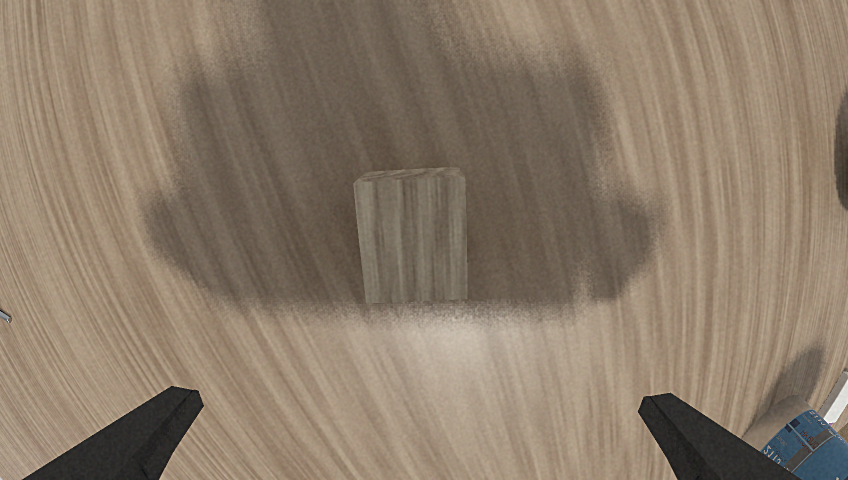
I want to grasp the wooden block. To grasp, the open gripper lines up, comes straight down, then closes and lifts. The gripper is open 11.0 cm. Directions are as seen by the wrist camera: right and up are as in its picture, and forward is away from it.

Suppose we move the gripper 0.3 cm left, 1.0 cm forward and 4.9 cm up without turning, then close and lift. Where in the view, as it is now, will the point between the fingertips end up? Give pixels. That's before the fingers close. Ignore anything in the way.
[407, 203]

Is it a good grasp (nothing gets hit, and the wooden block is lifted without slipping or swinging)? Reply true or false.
true
